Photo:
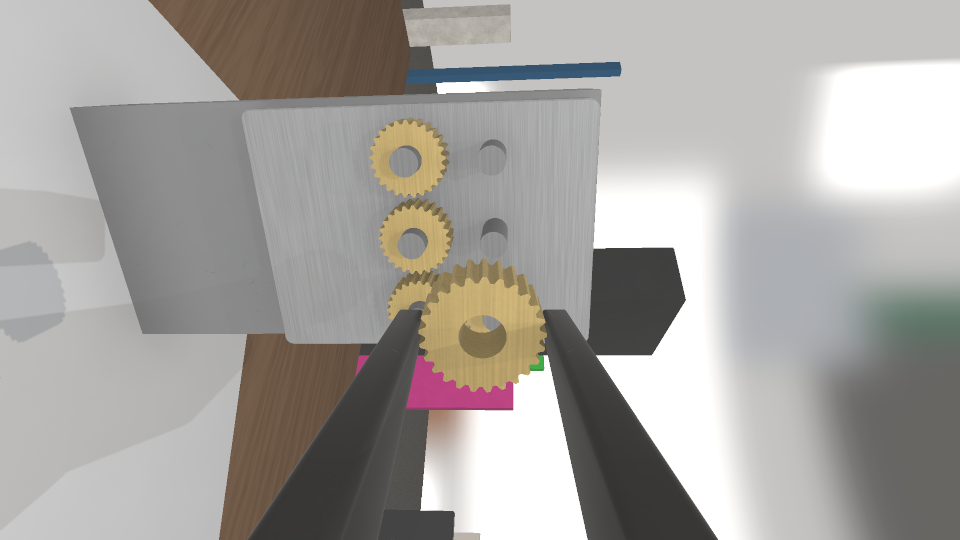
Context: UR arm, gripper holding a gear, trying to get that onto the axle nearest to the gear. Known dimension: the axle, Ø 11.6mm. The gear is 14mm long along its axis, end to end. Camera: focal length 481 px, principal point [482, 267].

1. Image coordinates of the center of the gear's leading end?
[482, 313]
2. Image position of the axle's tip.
[493, 245]
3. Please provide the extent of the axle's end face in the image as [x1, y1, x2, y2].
[479, 231, 507, 258]
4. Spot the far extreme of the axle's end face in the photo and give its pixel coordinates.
[492, 258]
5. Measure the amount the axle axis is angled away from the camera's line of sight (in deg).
18°
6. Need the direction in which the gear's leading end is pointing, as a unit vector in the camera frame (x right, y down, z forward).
[0.00, -0.33, 0.95]
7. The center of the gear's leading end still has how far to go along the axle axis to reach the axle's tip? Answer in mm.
72.3 mm
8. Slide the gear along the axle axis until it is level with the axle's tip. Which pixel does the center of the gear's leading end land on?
[492, 234]
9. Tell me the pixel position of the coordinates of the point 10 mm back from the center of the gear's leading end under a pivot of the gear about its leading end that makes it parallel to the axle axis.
[480, 330]
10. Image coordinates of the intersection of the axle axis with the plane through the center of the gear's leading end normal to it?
[484, 327]
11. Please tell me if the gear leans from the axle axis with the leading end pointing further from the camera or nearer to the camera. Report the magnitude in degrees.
Further, 2°
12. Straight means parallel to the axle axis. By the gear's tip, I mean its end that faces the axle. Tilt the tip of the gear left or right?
Right
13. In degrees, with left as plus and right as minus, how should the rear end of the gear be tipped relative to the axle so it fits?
+3°
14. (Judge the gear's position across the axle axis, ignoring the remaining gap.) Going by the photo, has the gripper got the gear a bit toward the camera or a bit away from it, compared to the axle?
A bit toward the camera, 4.4 mm.
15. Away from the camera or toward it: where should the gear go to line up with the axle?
Away from it
